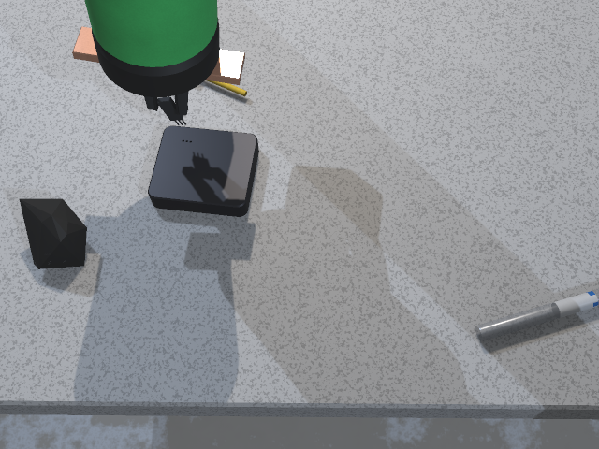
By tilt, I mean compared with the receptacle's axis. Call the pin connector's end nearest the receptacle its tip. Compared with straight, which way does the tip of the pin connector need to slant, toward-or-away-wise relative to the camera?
Away from the camera

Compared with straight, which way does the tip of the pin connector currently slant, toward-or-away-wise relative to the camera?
Toward the camera

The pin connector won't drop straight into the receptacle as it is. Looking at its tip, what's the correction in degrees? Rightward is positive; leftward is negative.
-14.5°

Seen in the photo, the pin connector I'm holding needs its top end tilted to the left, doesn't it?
No

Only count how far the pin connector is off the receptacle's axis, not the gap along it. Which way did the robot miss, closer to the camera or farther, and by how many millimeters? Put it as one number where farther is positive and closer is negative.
+2 mm

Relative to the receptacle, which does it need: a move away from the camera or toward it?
toward

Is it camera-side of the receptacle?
No.
